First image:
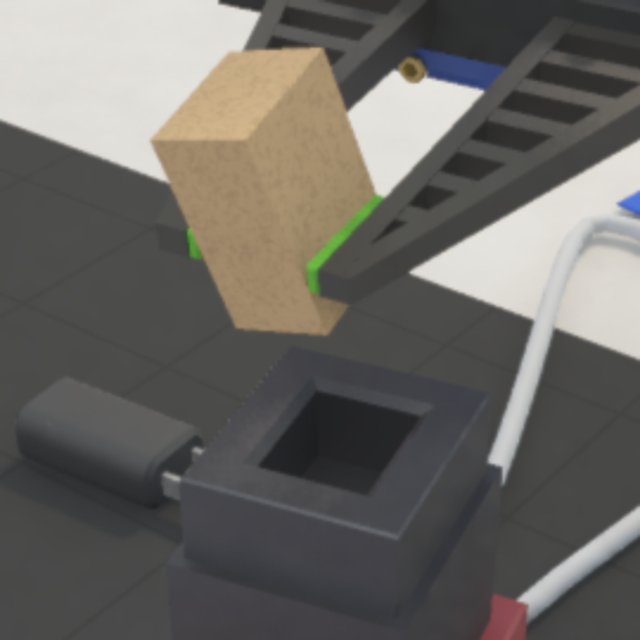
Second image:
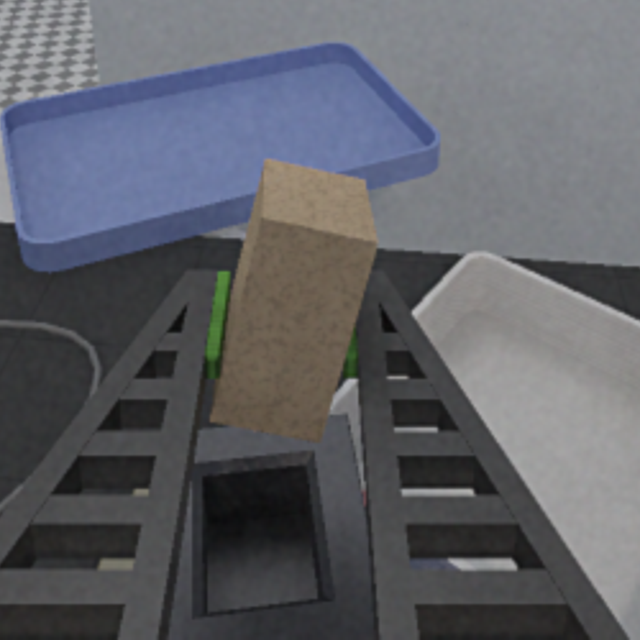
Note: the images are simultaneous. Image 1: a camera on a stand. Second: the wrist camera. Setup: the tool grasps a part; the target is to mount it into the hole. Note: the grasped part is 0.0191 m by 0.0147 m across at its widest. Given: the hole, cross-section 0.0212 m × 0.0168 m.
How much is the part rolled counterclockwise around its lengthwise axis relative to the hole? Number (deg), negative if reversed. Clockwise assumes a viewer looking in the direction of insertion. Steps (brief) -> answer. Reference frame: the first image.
Across its leading end, its midline runs from [271, 283] to [362, 288]
Matched to the hole, that would run from [269, 287] to [364, 283]
So it's rolled about 7° clockwise
Answer: -7

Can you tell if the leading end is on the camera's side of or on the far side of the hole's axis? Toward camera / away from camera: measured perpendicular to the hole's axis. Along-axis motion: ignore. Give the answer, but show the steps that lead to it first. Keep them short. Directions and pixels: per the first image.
The first image: leading end at [316, 285], hole at [340, 433]
The second image: leading end at [266, 386], hole at [258, 526]
Let g be the gap along the axis, d the offset away from the first image's camera, and s the offset to the right in the first image
s ≈ -3.3 mm
In the first image it looks 19.5 mm out along the axis: 0.81 g + 0.58 d = 19.5
In the second image it looks 16.9 mm out along the axis: 0.56 g - 0.75 d - 0.34 s = 16.9
Solving: g = 25.5 mm, d = -2.0 mm
Answer: camera's side

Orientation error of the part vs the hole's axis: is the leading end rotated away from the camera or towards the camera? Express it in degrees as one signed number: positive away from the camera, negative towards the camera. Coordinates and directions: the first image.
4

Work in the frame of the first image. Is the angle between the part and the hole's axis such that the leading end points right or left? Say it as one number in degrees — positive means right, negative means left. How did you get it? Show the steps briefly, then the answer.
Leading end at [316, 285]
20 mm back along its center line: [263, 158]
If it were straight, that would be at [315, 145]
The difference has a component of 51.9 px left
At about 7.99 px/mm, that's 51.9 / 7.99 = 6.5 mm
Its top leans asin(6.5 / 20) = 19° that way, so its leading end points right
Answer: 19

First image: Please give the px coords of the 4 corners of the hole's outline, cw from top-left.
[316, 382], [421, 407], [366, 488], [255, 459]

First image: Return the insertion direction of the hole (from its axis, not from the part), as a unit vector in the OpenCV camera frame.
[0.01, 0.77, 0.64]

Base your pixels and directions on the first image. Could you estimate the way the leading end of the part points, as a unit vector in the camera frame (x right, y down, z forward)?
[0.33, 0.68, 0.65]

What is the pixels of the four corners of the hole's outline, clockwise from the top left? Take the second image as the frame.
[201, 470], [306, 458], [324, 591], [202, 607]

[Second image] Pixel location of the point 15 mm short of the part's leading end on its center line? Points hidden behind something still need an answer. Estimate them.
[292, 292]

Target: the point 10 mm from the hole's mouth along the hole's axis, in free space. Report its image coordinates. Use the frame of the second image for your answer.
[256, 481]

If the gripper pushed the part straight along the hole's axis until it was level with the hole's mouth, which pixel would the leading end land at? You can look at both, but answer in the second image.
[271, 505]

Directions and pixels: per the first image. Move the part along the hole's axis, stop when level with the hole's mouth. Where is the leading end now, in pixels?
[317, 441]

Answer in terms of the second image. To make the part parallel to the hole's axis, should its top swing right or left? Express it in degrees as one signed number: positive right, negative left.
-16
